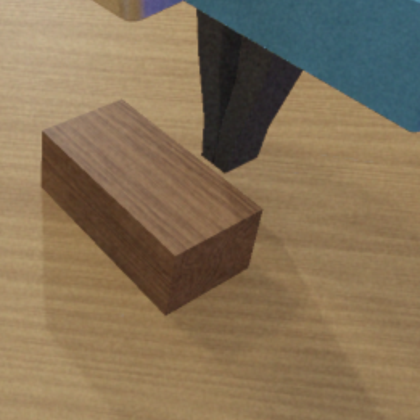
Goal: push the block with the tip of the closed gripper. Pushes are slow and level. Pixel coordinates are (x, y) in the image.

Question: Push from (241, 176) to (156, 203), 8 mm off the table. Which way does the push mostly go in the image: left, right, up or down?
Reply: left

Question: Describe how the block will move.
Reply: It slides along with almost no turn.
